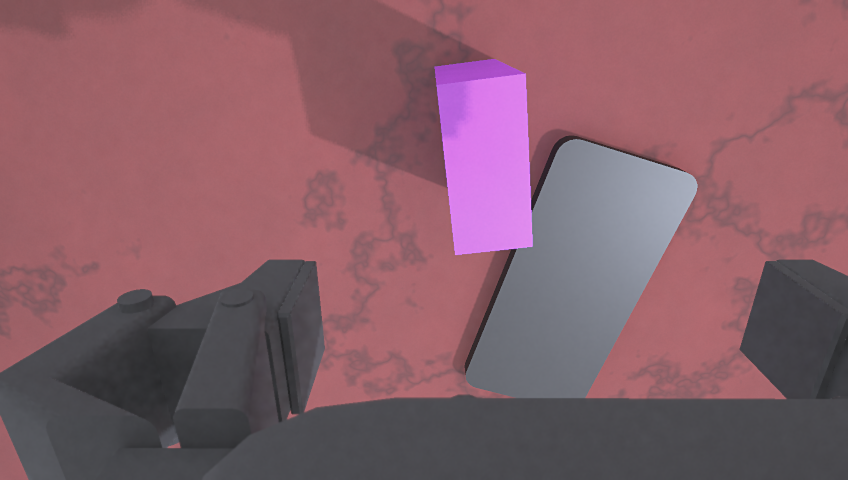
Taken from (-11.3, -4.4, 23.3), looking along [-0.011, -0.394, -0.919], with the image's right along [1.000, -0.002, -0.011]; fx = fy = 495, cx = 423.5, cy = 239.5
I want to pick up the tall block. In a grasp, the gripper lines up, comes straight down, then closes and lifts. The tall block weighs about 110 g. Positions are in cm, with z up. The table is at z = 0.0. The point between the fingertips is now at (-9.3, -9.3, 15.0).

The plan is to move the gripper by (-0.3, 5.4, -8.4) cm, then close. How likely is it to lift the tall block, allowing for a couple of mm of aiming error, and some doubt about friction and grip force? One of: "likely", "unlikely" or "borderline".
unlikely

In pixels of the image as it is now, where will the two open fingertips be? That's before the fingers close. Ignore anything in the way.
(351, 9) and (620, 7)

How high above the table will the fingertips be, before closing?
6.6 cm

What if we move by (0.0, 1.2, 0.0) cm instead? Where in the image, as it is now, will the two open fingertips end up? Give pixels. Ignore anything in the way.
(315, 246) and (768, 246)

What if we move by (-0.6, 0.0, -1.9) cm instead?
(311, 262) and (672, 262)

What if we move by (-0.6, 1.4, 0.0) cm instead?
(281, 236) and (737, 236)

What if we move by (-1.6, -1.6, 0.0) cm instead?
(249, 372) and (650, 373)

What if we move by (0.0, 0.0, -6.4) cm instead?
(362, 199) and (627, 199)
